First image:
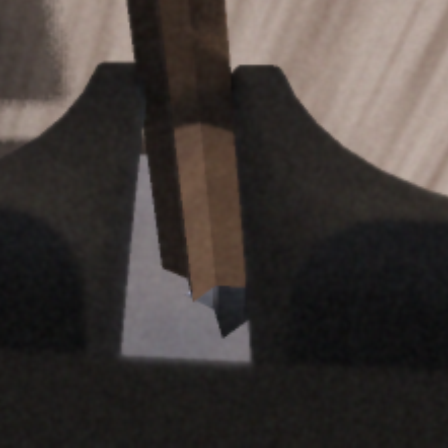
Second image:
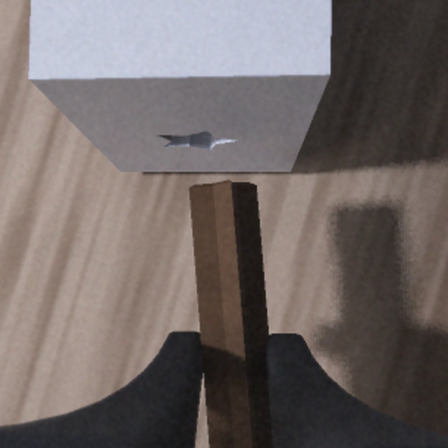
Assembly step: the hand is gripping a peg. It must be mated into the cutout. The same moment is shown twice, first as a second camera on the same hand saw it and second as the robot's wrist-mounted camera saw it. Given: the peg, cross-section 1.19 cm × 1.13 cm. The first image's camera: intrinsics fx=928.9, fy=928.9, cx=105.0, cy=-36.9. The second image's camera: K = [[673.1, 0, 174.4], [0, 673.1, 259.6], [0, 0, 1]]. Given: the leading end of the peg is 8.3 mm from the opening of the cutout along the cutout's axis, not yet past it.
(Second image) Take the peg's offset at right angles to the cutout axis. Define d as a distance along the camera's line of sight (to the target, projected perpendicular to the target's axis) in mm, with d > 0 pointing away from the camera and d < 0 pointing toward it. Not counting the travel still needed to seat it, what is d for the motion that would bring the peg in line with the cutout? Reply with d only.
3.2

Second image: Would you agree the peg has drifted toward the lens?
Yes

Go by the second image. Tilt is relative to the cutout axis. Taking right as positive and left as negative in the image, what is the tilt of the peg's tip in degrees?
-5°

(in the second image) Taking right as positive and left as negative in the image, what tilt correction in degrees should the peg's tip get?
5°

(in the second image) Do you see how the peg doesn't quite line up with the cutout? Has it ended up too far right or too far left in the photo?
It's ended up too far right.

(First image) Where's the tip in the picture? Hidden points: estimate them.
(208, 270)

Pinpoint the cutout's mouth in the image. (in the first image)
(237, 296)

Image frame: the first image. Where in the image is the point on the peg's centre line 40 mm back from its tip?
(182, 20)

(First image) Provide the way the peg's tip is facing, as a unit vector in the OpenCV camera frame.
[0.12, 0.88, 0.46]

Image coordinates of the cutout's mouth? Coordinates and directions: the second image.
(195, 141)

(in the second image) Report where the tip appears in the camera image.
(219, 185)

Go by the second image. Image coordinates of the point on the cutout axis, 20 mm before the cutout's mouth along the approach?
(193, 254)

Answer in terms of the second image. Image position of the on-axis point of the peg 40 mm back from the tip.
(238, 422)

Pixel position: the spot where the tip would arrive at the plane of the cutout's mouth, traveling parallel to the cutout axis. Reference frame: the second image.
(220, 136)

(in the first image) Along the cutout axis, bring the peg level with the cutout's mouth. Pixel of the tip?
(206, 312)

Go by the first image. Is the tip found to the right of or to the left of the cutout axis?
Left

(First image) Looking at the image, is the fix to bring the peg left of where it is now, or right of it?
The fix is to bring it right.
